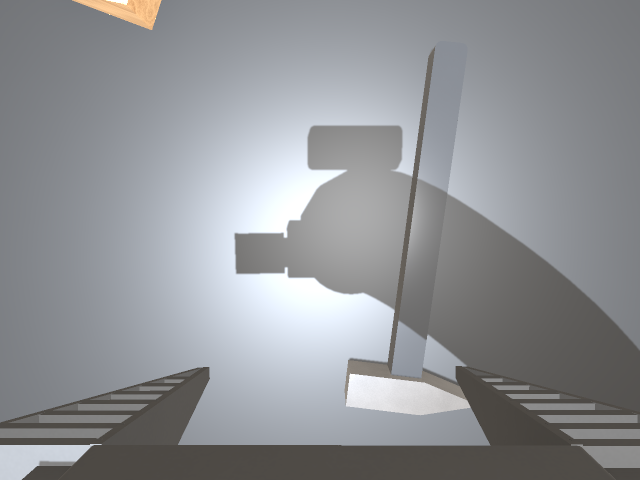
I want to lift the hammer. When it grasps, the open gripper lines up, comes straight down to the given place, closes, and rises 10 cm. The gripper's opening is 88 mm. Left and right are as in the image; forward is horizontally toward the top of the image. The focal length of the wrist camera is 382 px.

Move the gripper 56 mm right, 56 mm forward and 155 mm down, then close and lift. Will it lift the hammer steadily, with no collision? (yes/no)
no

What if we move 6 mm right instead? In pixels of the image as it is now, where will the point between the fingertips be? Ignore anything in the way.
(348, 372)
